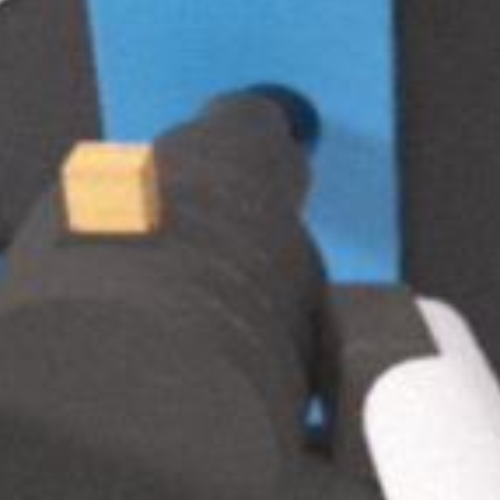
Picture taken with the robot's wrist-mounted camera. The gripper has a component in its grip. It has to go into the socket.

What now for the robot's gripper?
Tilt the component's back end 9.9° right, pivoting on its tip. Move the component 4 mm right. Then slide it straight in.
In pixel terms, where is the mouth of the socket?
(269, 132)
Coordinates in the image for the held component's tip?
(242, 132)
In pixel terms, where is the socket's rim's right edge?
(320, 132)
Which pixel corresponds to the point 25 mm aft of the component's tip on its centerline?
(204, 218)
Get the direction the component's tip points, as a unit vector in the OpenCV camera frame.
[0.24, -0.45, 0.86]
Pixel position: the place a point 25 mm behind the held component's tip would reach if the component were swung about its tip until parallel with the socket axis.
(240, 220)
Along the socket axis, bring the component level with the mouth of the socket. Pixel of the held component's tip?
(242, 129)
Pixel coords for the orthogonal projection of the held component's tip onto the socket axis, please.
(269, 136)
